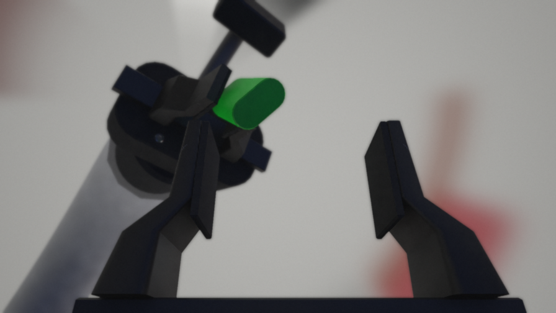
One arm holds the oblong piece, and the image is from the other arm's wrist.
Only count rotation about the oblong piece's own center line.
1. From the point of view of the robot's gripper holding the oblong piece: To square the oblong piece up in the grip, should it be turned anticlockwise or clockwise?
Clockwise
